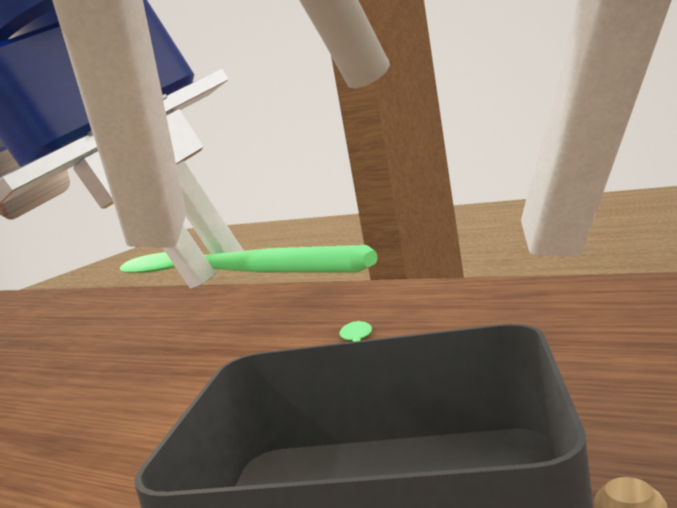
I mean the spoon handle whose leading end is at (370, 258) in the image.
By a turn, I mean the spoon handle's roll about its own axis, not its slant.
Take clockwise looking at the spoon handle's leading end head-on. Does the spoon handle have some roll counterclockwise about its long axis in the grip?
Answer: No

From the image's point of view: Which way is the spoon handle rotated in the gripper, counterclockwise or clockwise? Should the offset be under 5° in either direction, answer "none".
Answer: Clockwise

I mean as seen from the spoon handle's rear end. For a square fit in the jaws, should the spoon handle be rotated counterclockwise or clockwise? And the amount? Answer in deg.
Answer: Clockwise, 15°
